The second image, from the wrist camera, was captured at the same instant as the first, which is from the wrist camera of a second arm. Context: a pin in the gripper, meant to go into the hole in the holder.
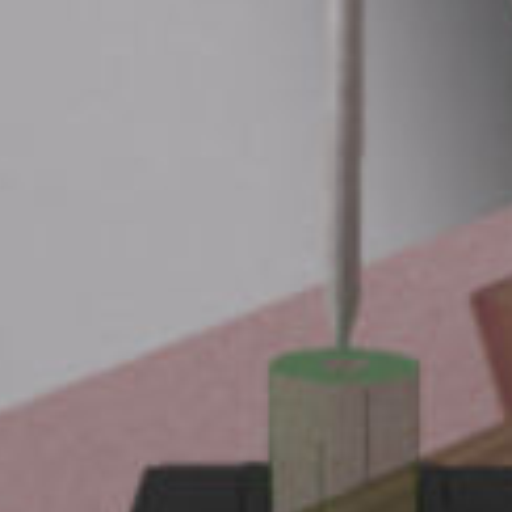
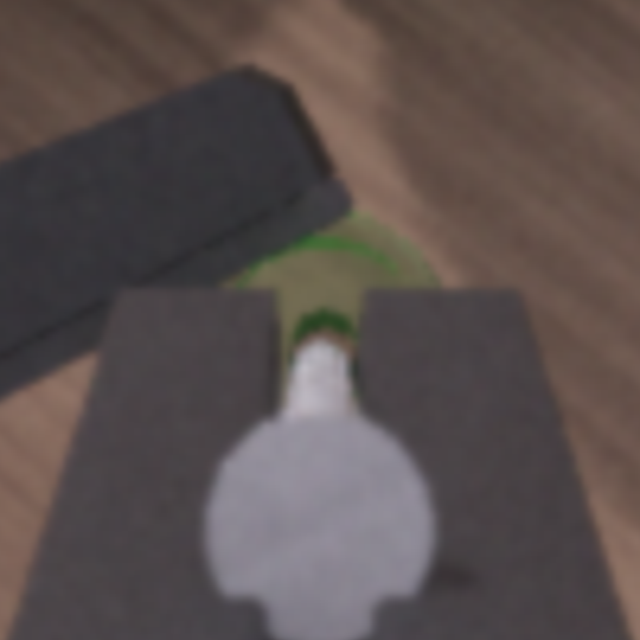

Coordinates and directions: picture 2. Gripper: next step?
It's lined up and straight, so push it straight in.

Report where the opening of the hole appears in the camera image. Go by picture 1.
(345, 364)

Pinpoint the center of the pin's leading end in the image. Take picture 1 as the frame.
(342, 353)

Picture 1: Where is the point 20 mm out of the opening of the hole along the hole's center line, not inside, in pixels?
(348, 98)

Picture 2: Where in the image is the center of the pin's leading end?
(320, 367)

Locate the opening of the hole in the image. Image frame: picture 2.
(325, 369)

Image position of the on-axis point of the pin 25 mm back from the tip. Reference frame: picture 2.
(320, 407)

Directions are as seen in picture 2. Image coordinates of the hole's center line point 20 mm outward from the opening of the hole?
(326, 400)

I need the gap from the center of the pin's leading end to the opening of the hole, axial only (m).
0.0009

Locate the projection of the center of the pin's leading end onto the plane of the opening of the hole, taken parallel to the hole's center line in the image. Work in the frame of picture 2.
(320, 366)

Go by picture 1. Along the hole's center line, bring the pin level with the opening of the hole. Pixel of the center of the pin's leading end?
(342, 365)
